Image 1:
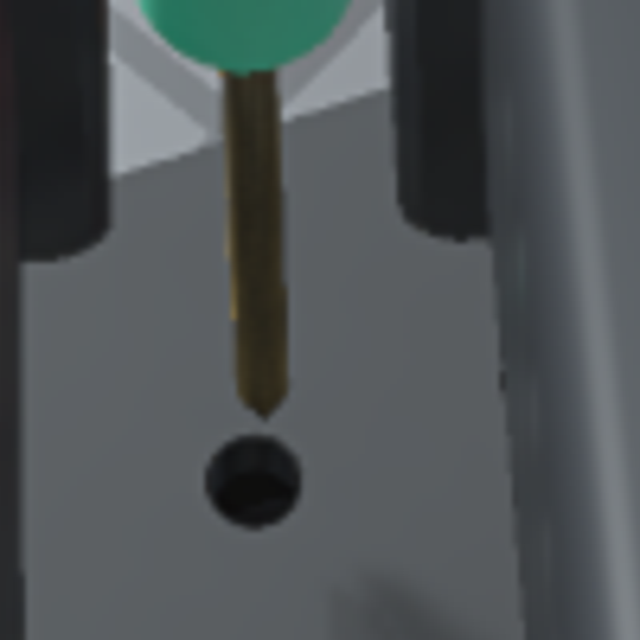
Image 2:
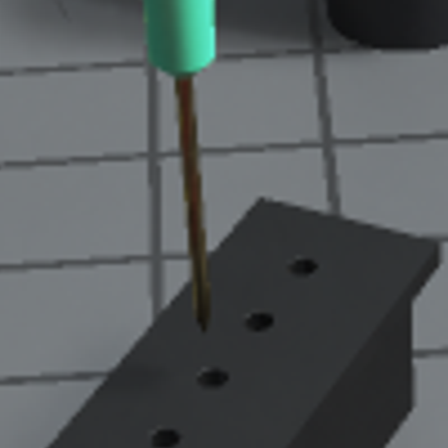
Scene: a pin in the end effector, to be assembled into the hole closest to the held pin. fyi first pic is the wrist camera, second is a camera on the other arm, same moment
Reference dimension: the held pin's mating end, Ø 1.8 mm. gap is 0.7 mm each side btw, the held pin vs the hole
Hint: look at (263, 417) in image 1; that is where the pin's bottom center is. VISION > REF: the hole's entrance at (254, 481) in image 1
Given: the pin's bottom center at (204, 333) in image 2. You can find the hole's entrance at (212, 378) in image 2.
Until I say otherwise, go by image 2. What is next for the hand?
It's lined up and straight, so push it straight in.
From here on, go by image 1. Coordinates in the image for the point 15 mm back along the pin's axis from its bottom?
(256, 234)
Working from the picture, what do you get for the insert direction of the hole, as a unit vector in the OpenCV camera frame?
[0.01, 0.59, 0.80]
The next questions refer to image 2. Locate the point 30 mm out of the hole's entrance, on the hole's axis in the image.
(193, 140)
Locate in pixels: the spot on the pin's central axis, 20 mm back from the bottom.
(191, 174)
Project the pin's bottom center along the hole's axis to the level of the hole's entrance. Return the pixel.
(208, 379)
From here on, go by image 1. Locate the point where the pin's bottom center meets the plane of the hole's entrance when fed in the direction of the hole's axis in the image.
(266, 486)
